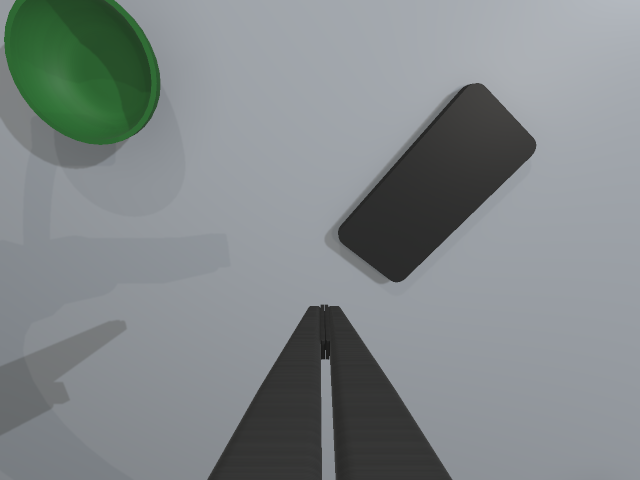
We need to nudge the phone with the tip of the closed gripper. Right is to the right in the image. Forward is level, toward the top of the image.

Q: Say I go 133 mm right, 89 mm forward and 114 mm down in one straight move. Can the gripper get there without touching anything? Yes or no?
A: Yes
